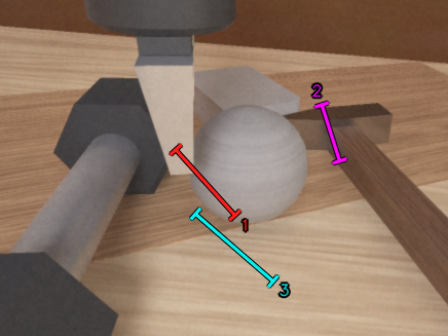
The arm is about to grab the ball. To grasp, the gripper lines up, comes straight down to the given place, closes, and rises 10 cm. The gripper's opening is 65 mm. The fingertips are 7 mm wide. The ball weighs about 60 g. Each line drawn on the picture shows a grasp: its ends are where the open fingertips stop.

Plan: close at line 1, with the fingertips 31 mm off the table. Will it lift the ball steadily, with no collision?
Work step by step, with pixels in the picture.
Open fingertips: (175, 149) and (234, 215)
Way in: clear.
The fingers overlap it by 16 mm from their tips.
They meet a corner or a slope.
That's too steep for friction to hold.
Answer: No
